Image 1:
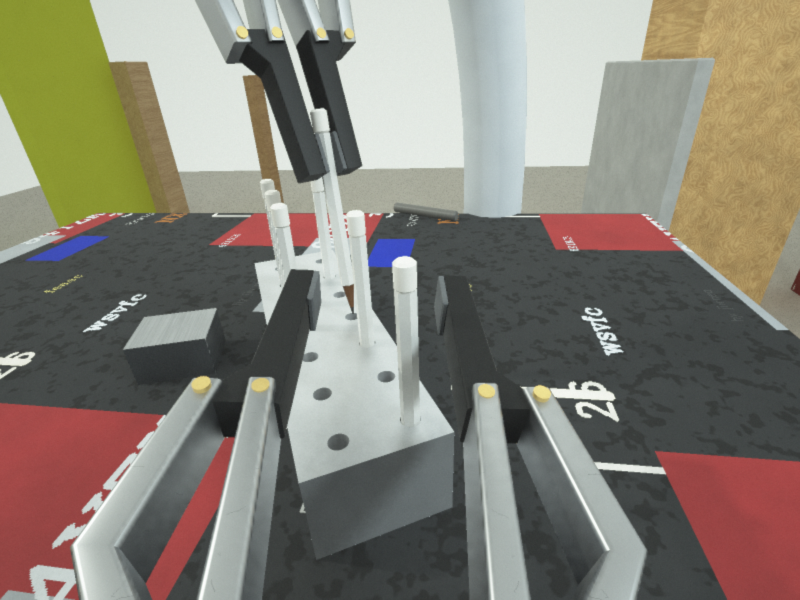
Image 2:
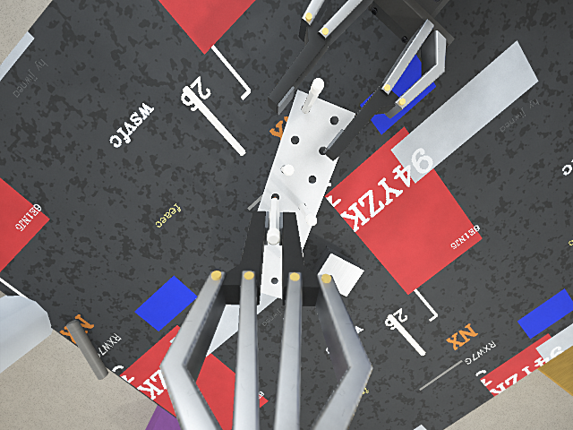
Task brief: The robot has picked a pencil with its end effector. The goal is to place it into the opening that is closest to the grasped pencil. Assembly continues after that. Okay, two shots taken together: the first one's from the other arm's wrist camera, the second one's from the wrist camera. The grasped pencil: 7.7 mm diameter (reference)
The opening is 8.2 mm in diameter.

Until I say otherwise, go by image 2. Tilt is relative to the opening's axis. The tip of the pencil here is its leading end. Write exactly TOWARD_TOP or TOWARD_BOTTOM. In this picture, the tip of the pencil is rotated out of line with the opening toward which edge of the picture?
TOWARD_TOP

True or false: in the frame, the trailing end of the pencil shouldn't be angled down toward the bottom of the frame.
True
